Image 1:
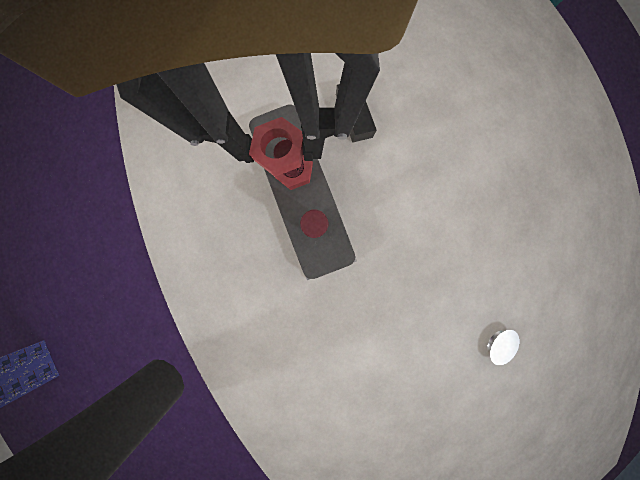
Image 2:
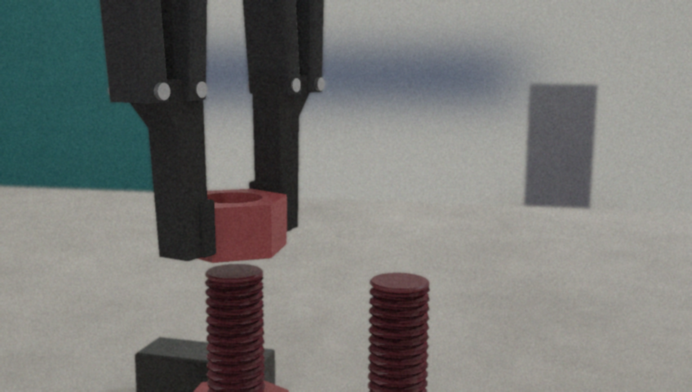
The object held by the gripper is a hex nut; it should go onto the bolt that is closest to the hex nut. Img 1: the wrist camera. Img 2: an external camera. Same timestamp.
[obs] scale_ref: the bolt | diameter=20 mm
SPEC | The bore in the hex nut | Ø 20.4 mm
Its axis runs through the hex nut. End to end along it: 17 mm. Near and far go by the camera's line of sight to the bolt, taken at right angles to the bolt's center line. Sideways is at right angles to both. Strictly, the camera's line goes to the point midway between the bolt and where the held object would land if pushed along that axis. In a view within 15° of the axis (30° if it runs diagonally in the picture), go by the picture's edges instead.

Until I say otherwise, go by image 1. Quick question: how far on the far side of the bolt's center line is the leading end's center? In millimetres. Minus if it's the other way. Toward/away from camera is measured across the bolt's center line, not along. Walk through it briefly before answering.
Image 1: leading end at (279, 151), bolt at (286, 151)
Image 2: leading end at (231, 249), bolt at (234, 270)
Let g be the gap along the axis, d the offset away from image 1's camera, and s the offset to the right in image 1
s ≈ -4.0 mm
In image 1 it looks 2.0 mm out along the axis: 0.32 g + 0.95 d + 0.03 s = 2.0
In image 2 it looks 7.0 mm out along the axis: 0.96 g + 0.07 d + 0.25 s = 7.0
Solving: g = 8.4 mm, d = -0.6 mm
Answer: -0.6
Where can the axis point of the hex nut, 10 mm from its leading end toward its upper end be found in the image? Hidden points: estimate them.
(277, 146)
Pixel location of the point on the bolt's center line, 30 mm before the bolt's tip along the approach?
(280, 137)
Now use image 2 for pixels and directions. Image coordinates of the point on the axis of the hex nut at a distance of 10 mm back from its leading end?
(231, 218)
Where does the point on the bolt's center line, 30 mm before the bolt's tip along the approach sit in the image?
(232, 181)
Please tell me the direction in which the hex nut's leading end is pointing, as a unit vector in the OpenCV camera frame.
[-0.01, 0.98, 0.17]
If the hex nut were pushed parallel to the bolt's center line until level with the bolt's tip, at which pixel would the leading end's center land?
(232, 273)
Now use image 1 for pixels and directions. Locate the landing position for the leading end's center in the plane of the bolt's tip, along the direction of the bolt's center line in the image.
(281, 154)
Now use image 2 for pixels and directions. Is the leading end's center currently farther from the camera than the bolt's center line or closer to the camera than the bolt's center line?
closer
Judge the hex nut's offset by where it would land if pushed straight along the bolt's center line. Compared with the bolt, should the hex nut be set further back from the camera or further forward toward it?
Further back
